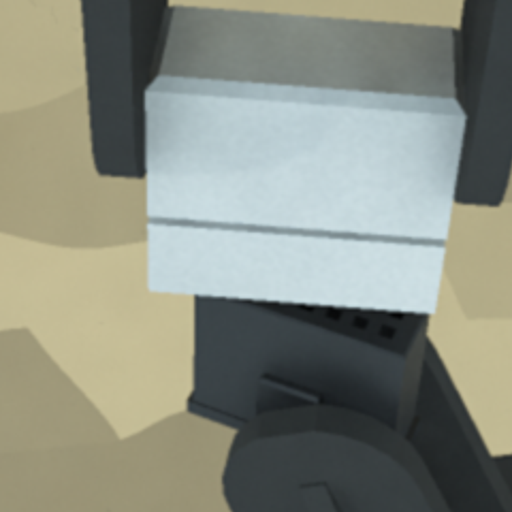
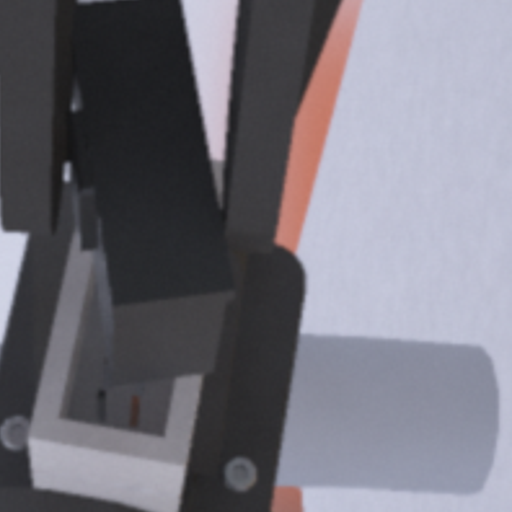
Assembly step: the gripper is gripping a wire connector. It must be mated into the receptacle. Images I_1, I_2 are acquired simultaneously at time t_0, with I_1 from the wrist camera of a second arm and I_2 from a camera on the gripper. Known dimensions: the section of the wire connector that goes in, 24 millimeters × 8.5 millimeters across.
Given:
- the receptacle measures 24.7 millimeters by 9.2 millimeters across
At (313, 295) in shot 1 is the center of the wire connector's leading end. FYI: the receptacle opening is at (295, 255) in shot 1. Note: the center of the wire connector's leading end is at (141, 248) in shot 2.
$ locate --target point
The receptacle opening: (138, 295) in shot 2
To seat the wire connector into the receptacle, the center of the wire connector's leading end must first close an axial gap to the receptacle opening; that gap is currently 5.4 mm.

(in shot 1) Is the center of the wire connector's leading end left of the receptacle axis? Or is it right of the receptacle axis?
Right
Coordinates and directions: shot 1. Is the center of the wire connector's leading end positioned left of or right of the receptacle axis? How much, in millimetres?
Right, 2.1 mm
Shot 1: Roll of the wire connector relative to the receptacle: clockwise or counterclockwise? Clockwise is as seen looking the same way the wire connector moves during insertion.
Counterclockwise
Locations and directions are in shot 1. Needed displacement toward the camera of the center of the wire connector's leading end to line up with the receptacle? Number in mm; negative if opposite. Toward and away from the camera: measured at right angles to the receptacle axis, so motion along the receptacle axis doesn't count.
-0.3
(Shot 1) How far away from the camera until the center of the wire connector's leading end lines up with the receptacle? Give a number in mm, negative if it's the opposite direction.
+0.3
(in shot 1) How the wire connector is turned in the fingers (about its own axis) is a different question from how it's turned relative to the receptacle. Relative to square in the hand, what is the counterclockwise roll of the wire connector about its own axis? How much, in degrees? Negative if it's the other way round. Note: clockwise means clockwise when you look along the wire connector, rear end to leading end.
+13
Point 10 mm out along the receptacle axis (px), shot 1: (291, 321)
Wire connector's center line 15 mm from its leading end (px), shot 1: (305, 388)
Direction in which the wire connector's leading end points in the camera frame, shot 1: [0.06, -0.79, -0.62]
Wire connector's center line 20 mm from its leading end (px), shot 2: (147, 144)
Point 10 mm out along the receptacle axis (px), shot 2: (141, 250)
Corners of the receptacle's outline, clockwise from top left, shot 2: (113, 162), (213, 180), (164, 437), (58, 418)
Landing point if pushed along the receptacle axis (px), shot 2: (139, 272)
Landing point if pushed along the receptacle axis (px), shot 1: (316, 259)
